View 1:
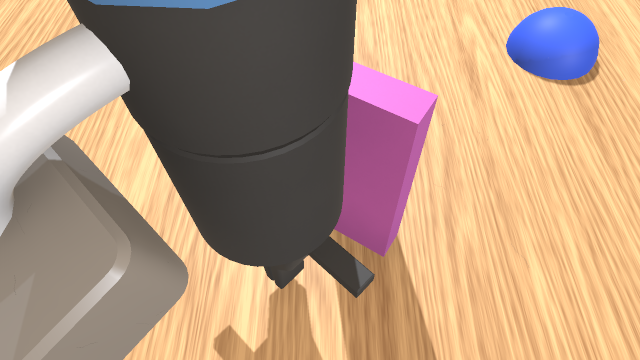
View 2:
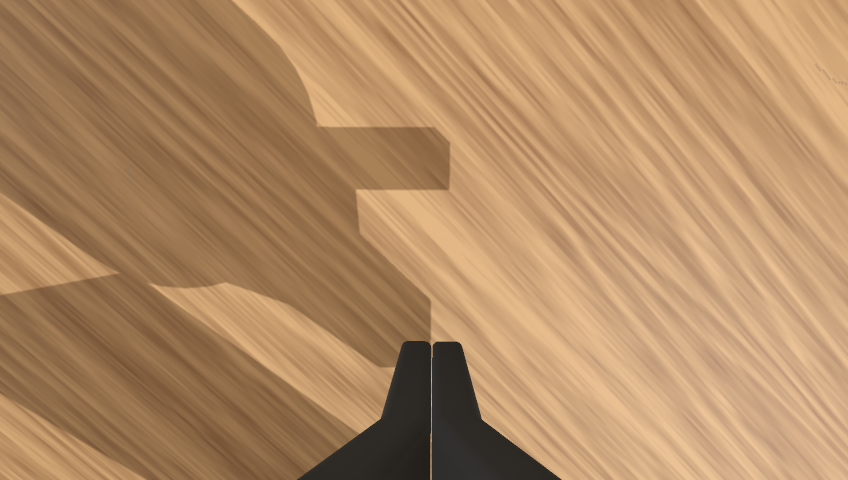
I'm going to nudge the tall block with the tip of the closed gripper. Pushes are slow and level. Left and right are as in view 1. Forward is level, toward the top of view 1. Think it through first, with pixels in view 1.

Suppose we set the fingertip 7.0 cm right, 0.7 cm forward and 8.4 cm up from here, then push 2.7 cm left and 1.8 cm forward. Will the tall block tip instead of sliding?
Center of mass: (369, 175)
Path: (460, 160) to (380, 124)
The push is 9.4 cm up, and the edge of the base is 1.9 cm past the center of mass.
Tipping takes table friction over about 0.2, and most tables have more.
Answer: Yes.
